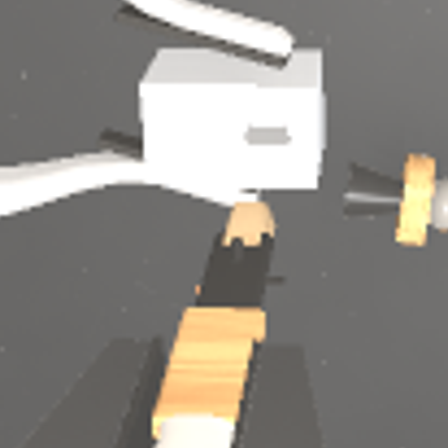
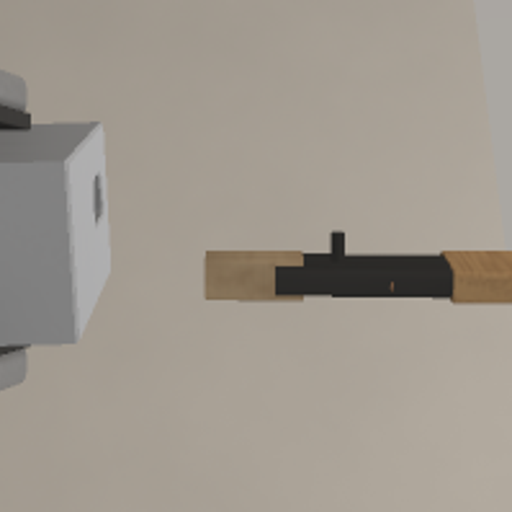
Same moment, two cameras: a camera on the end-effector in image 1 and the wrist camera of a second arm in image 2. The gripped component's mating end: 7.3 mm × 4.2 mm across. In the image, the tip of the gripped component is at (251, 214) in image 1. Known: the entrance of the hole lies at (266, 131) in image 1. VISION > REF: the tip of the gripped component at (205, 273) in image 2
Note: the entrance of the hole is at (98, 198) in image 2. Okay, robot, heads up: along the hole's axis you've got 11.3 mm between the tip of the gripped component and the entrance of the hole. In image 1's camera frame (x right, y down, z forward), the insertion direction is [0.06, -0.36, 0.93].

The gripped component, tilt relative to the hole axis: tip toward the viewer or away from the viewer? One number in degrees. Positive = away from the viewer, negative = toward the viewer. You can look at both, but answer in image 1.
-2
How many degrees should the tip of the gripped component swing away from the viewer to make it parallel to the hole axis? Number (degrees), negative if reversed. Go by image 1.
2
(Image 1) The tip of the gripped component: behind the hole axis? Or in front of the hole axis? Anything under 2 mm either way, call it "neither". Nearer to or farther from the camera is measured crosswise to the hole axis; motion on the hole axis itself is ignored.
behind
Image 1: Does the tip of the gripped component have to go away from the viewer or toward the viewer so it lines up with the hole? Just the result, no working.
toward
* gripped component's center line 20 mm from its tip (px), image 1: (231, 292)
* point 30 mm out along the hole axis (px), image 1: (240, 227)
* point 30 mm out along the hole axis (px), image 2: (377, 189)
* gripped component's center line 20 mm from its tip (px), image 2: (391, 275)
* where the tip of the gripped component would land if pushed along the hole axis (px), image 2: (101, 276)
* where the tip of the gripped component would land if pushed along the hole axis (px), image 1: (260, 179)
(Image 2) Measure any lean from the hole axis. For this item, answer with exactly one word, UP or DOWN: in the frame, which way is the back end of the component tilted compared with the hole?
DOWN
